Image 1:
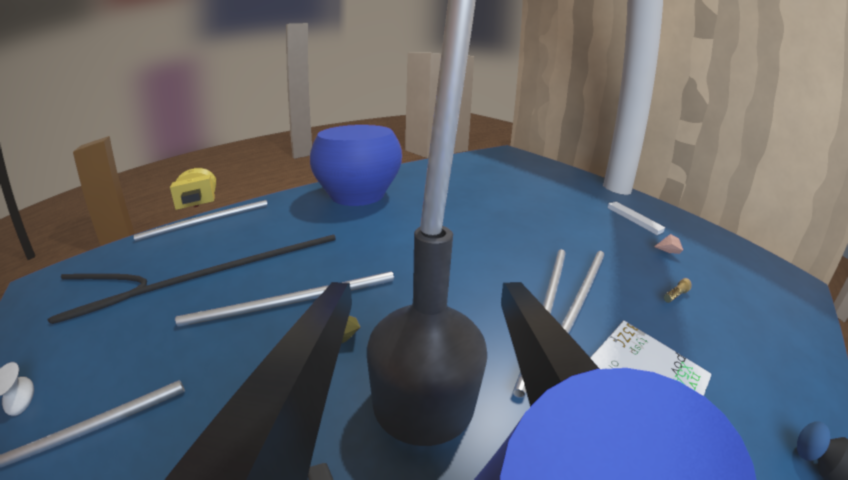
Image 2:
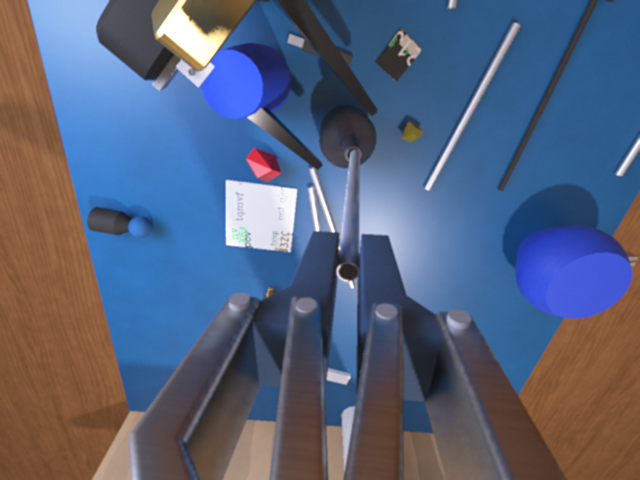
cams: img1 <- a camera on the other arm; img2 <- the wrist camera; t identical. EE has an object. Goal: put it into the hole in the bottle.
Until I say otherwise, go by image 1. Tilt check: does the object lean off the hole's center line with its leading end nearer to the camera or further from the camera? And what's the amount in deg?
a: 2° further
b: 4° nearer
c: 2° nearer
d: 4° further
d
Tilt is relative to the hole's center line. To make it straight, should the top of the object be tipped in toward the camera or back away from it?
It should be tipped 4 degrees back away from the camera.
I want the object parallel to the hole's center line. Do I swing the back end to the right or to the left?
Left
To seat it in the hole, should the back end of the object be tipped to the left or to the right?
left
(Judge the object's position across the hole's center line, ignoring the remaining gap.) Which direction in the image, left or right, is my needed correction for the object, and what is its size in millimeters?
Right, 1 mm
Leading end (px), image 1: [430, 228]
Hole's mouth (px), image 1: [433, 232]
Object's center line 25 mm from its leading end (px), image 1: [440, 159]
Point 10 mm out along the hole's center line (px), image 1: [435, 205]
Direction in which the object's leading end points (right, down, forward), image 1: [-0.11, 0.83, 0.55]
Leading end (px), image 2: [355, 154]
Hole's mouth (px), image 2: [353, 154]
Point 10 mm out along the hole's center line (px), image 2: [354, 158]
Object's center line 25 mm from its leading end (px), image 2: [354, 163]
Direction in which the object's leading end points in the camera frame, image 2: [0.11, -0.46, 0.88]
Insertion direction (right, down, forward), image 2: [0.00, -0.47, 0.89]
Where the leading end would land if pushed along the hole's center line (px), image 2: [354, 154]
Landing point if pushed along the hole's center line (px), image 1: [430, 231]
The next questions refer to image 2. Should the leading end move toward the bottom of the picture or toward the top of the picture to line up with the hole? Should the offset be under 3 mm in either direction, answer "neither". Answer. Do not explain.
neither
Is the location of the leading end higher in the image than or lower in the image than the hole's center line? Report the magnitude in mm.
0 mm
